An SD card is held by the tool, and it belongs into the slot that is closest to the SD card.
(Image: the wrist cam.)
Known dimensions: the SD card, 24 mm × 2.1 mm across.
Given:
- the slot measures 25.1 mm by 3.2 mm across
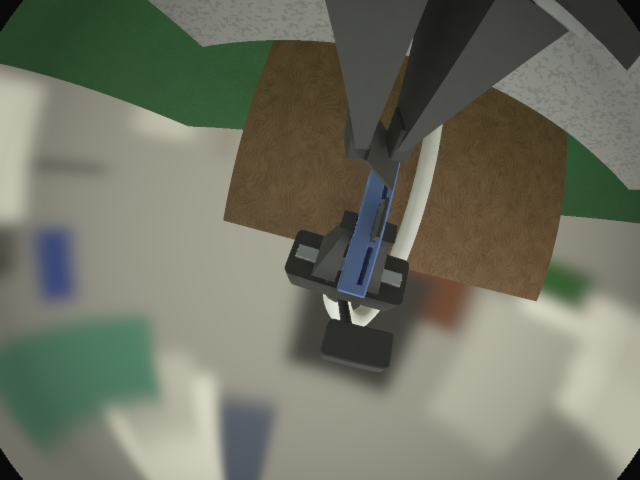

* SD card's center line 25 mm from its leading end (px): (377, 146)
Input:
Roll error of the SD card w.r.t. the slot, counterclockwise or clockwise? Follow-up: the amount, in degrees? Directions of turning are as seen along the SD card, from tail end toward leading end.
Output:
0 degrees
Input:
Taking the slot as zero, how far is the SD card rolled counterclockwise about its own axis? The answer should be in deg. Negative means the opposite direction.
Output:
0
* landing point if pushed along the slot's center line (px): (386, 185)
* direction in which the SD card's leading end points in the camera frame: [0.59, 0.24, 0.77]
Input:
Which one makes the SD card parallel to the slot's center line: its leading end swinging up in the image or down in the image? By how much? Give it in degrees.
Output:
up, 10 degrees
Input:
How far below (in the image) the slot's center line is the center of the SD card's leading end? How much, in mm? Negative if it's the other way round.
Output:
3
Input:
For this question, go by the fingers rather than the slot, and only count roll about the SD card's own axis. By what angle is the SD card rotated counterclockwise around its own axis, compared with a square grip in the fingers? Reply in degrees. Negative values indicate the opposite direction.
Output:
-24
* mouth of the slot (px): (387, 181)
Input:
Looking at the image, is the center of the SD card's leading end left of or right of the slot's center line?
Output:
left
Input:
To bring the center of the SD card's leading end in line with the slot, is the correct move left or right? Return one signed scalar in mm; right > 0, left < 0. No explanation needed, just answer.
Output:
1
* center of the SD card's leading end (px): (395, 171)
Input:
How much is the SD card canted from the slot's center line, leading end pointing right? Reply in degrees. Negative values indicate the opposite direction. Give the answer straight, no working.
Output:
33
